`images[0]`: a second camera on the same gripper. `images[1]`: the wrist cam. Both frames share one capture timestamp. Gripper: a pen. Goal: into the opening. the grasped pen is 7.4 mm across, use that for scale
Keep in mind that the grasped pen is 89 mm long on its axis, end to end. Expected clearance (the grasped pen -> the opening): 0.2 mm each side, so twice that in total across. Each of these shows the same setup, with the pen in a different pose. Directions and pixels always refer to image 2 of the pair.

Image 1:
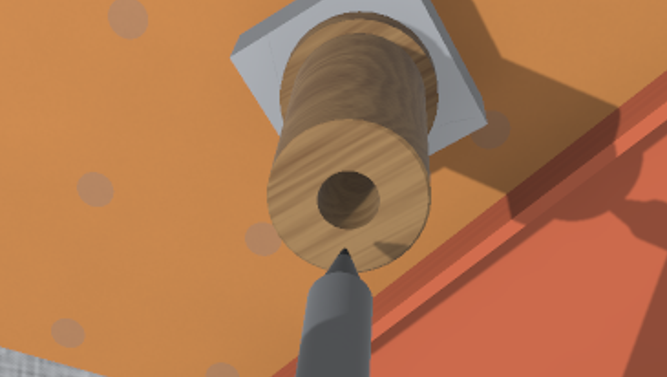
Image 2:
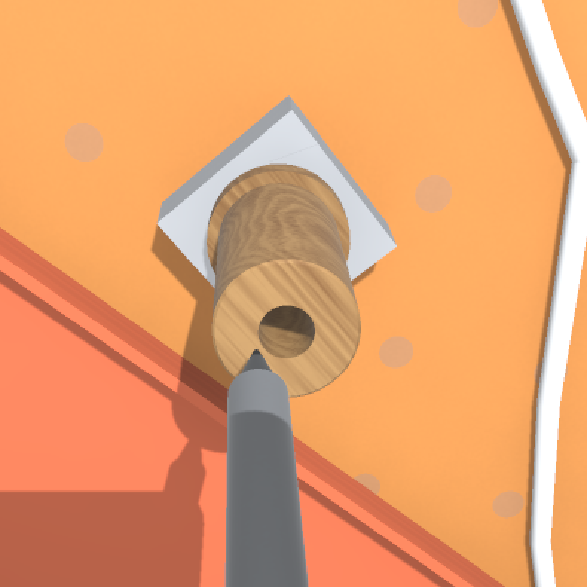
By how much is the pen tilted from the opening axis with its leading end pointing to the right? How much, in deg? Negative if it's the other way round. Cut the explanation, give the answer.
-1

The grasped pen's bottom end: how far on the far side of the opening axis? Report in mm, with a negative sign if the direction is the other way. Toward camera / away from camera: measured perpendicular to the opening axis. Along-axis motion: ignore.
0.2

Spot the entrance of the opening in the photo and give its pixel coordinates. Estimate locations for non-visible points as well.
(286, 332)

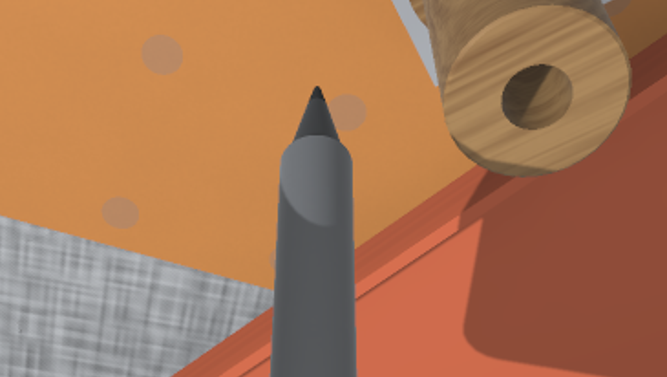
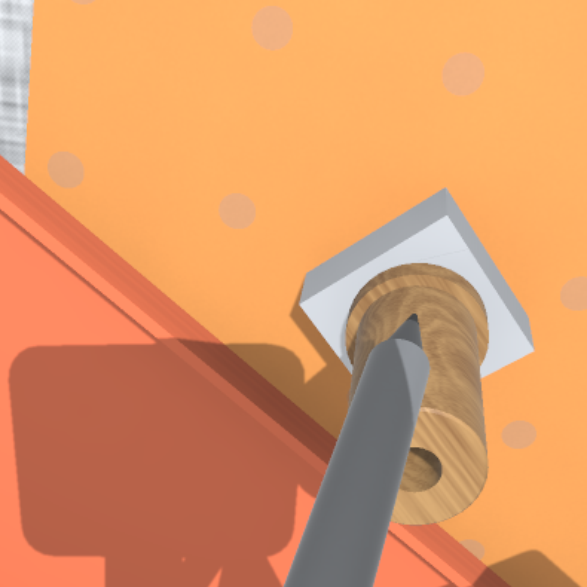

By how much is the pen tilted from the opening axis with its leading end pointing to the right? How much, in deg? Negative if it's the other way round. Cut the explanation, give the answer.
8

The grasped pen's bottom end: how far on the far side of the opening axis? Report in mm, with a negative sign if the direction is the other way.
-24.5

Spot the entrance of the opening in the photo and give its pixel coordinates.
(414, 470)

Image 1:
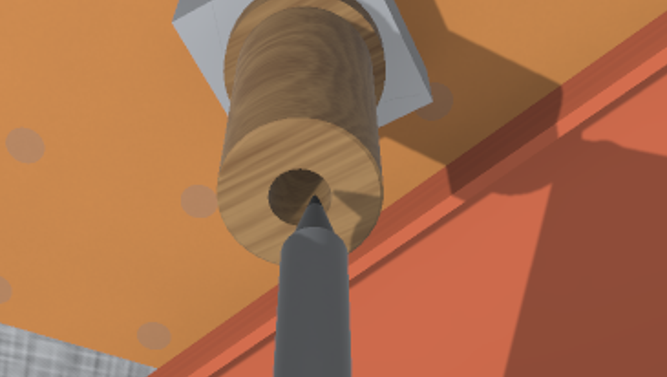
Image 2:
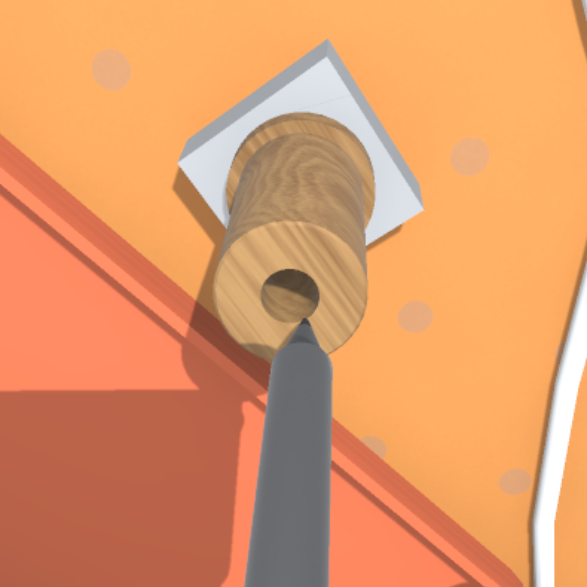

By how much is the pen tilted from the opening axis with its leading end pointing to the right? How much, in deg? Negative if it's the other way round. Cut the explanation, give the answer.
0

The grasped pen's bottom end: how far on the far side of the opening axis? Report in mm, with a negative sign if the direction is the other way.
1.5

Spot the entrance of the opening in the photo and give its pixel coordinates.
(289, 296)

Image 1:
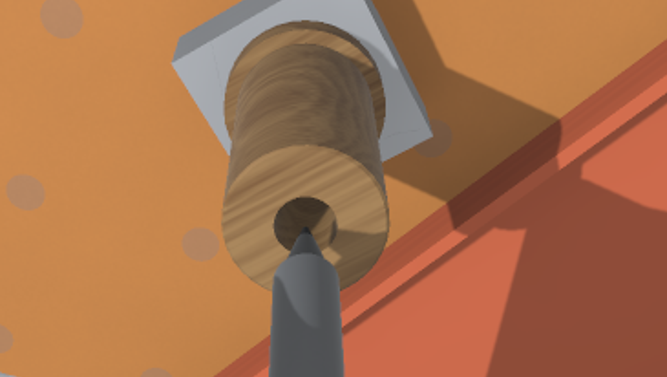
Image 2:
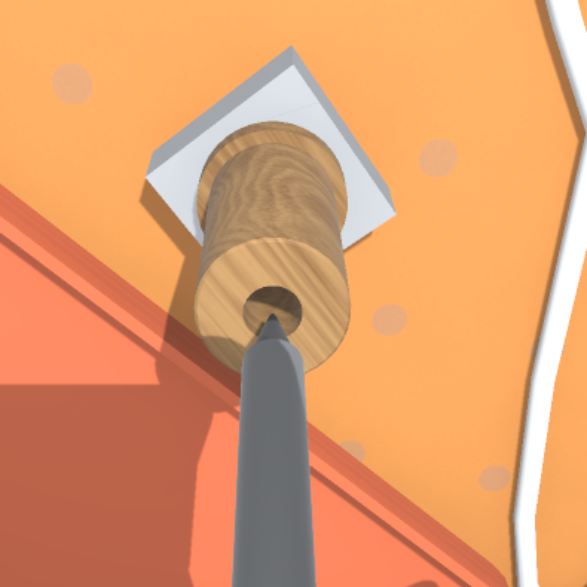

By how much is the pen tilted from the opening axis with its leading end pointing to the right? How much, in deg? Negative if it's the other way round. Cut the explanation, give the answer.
0

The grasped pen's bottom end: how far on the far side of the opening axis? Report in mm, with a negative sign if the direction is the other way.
0.0

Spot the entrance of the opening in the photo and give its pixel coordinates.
(272, 313)

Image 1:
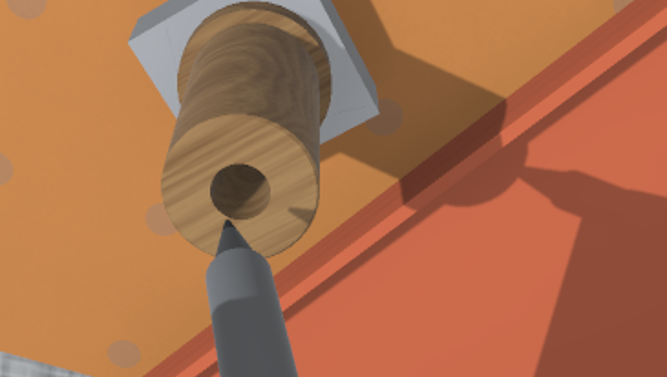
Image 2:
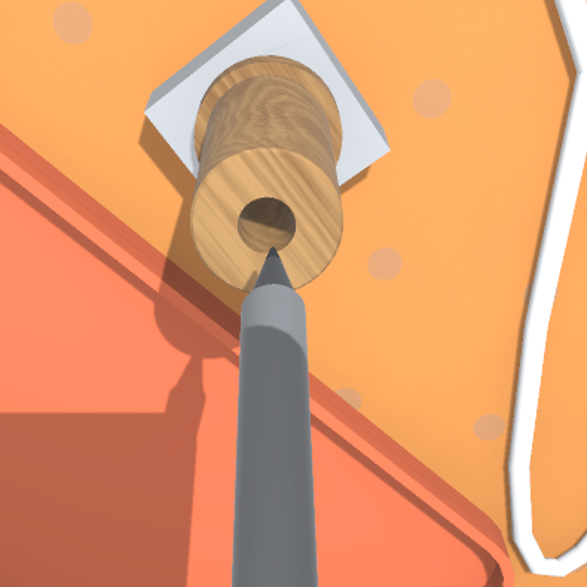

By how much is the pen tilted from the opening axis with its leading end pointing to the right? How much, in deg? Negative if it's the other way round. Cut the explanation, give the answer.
0

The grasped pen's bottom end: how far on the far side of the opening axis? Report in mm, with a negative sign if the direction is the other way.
-1.0

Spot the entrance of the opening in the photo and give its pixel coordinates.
(266, 225)
